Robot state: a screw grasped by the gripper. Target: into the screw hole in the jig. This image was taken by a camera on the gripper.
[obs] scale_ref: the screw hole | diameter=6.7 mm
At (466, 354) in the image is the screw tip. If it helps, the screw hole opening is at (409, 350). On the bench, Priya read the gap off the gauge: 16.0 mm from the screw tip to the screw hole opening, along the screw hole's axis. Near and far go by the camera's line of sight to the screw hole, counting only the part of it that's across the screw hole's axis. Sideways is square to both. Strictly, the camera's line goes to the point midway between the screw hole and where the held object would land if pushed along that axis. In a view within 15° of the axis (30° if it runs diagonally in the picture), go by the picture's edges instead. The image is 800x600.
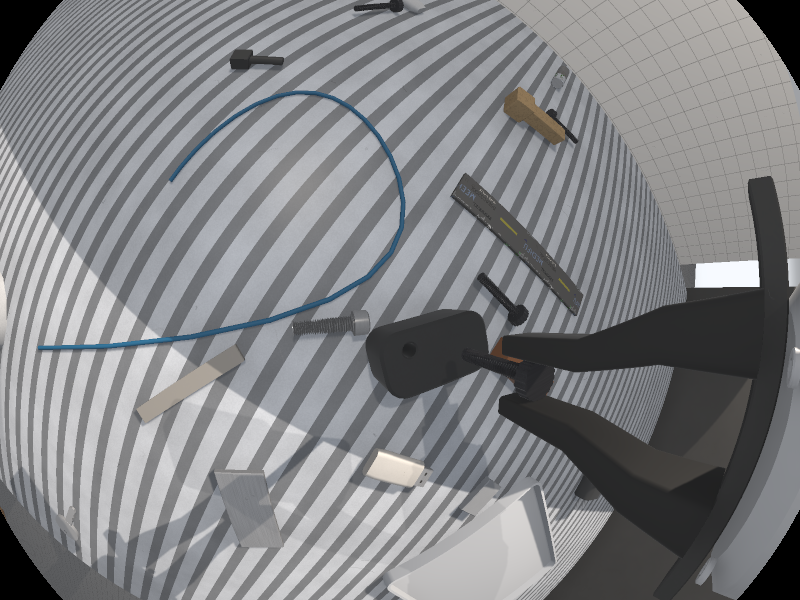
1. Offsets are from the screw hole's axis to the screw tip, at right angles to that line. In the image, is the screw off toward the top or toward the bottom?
Top
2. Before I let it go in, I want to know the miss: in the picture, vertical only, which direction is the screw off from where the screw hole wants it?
Up
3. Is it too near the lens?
No
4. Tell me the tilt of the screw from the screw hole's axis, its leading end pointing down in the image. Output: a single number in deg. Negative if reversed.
-1
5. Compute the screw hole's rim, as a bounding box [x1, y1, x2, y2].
[403, 343, 416, 357]
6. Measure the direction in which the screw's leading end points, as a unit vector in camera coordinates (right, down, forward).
[-0.35, -0.03, 0.94]
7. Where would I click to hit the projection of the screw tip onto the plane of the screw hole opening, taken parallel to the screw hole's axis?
(448, 348)
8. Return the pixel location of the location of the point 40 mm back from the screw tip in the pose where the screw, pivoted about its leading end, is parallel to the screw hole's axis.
(535, 374)
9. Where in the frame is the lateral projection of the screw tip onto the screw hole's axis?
(425, 357)
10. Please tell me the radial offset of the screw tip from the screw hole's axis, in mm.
19.7 mm
